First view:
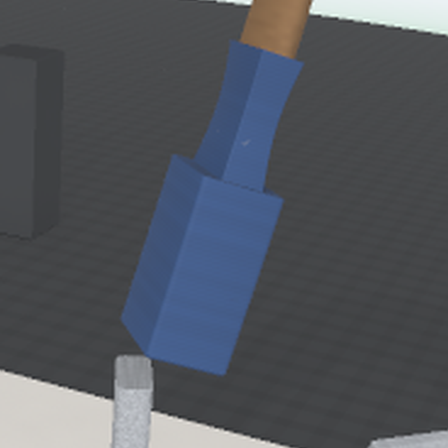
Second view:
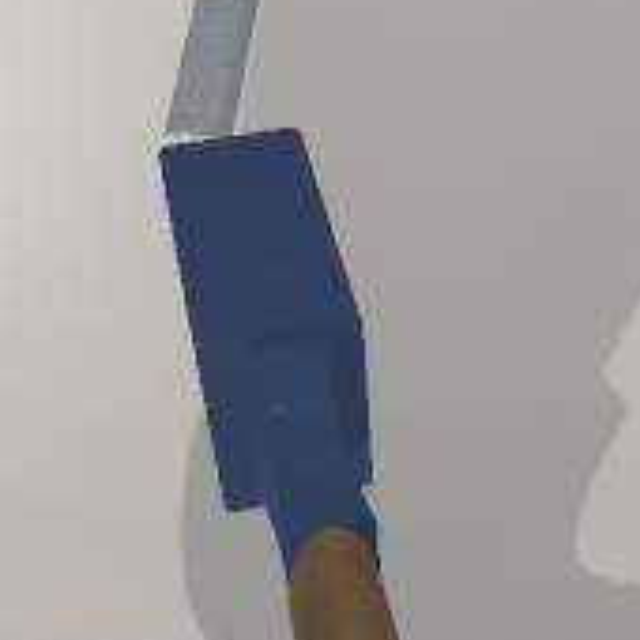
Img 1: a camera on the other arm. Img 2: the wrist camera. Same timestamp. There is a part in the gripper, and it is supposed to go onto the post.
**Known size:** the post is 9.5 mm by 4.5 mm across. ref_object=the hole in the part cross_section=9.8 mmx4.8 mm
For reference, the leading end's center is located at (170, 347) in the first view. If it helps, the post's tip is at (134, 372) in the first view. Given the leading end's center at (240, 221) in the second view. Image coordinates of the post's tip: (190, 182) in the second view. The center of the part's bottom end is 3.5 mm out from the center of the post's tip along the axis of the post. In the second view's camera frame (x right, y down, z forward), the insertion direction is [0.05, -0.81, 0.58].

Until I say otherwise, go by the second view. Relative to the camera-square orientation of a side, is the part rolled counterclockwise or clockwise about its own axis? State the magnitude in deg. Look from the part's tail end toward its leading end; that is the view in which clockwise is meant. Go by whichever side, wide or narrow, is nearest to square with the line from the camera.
Clockwise, 5°
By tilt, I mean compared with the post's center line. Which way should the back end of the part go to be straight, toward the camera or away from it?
Away from the camera, by 11°.
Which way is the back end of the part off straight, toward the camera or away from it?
Toward the camera, by 11°.
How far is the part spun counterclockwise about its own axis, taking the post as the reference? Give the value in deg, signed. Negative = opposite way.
9
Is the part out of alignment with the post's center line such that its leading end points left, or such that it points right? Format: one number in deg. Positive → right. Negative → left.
-14
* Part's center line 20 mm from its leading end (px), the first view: (220, 194)
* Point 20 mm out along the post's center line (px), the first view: (143, 221)
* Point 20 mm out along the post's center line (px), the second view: (149, 379)
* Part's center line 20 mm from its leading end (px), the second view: (284, 395)
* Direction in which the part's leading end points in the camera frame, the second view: [-0.22, -0.71, 0.67]
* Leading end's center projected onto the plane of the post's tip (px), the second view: (246, 189)
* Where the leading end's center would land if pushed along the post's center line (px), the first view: (168, 373)
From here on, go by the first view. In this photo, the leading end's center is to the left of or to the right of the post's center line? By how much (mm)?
Right, 4.3 mm
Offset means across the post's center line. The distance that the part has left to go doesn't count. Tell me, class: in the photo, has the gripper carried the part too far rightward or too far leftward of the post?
It has carried it too far rightward.
